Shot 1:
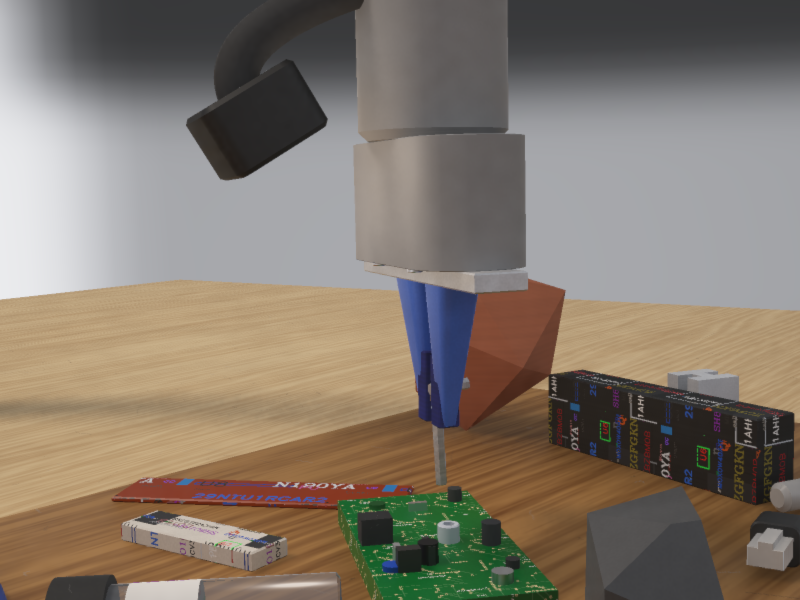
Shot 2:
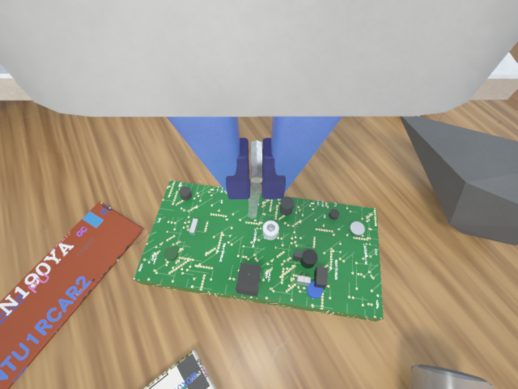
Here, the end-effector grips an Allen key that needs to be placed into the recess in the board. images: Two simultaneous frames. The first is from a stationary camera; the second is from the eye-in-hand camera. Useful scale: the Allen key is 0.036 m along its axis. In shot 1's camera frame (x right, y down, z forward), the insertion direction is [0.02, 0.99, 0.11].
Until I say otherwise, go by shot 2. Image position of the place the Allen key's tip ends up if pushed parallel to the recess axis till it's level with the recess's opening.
[252, 225]
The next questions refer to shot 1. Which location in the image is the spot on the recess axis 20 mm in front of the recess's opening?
[447, 466]
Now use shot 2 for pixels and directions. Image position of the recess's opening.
[270, 227]
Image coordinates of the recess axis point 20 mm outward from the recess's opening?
[272, 207]
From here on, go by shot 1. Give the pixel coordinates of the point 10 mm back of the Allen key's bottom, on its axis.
[439, 456]
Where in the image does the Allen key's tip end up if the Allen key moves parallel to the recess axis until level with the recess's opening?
[442, 516]
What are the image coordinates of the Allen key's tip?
[441, 483]
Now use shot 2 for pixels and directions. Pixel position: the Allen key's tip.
[252, 214]
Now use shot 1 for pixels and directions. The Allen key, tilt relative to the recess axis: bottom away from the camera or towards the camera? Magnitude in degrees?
5 degrees away
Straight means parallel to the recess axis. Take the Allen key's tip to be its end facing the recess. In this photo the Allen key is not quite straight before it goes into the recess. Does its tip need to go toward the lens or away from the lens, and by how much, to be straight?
Toward the lens, 5°
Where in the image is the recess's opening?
[448, 523]
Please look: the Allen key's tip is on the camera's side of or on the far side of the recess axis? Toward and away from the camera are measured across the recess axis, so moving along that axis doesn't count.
Far side
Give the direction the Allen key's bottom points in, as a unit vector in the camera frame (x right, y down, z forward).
[0.07, 0.98, 0.18]
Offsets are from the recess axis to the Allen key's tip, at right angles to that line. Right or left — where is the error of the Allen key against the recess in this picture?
Left
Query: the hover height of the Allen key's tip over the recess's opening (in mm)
11.5
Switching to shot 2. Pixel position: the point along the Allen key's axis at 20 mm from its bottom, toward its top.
[254, 193]
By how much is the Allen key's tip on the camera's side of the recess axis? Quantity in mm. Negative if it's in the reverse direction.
-0.8
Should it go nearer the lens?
Yes
